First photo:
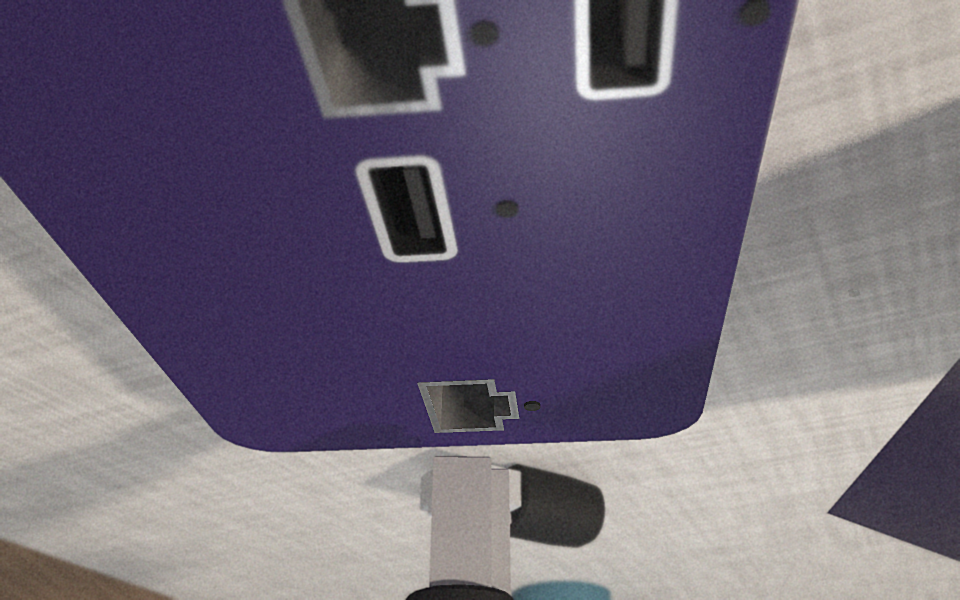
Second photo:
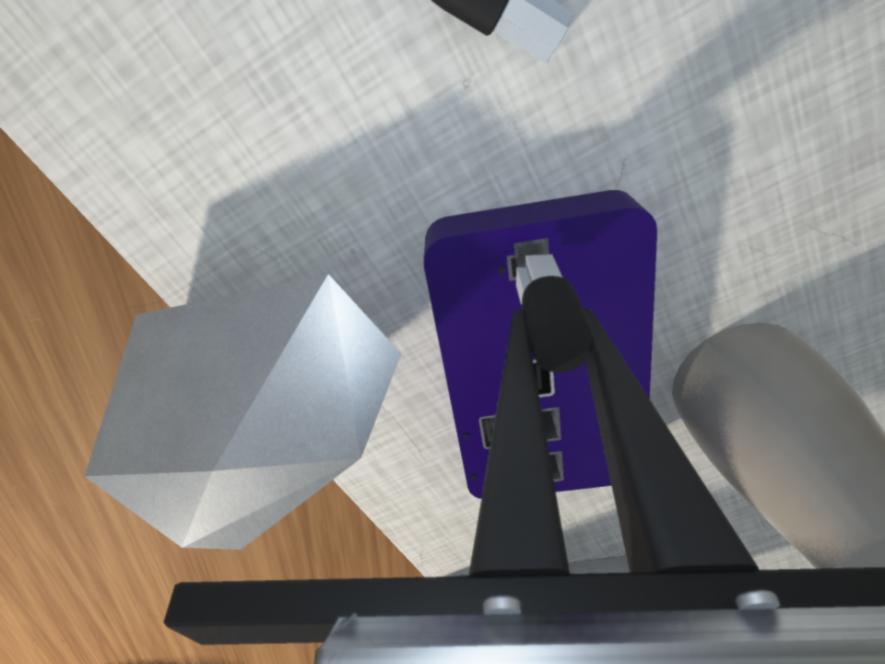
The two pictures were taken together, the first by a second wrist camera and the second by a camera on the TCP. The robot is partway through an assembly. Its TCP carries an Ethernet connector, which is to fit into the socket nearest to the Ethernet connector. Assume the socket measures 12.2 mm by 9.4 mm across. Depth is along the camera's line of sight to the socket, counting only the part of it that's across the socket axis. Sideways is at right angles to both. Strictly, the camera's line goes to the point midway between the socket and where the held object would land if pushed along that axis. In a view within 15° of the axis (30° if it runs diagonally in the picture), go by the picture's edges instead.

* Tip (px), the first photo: [462, 475]
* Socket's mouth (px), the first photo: [462, 407]
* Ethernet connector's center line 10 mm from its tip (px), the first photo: [460, 558]
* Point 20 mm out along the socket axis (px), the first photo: [459, 568]
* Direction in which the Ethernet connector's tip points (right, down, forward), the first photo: [0.00, -0.83, 0.56]
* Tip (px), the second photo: [537, 275]
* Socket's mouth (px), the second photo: [532, 264]
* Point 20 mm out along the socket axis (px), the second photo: [545, 297]
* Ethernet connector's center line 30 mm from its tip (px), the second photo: [559, 337]
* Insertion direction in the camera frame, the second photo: [0.00, -0.51, 0.86]
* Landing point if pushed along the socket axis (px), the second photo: [532, 262]
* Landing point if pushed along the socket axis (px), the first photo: [463, 410]

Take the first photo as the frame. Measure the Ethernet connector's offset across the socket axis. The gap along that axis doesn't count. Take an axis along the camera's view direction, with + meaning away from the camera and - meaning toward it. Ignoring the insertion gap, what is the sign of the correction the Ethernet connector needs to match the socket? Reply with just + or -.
-

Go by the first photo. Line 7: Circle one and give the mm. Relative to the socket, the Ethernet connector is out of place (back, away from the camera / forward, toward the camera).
Back, away from the camera, 0.8 mm

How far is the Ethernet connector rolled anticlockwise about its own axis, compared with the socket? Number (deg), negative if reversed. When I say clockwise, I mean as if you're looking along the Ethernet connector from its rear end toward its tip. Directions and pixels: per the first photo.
-7
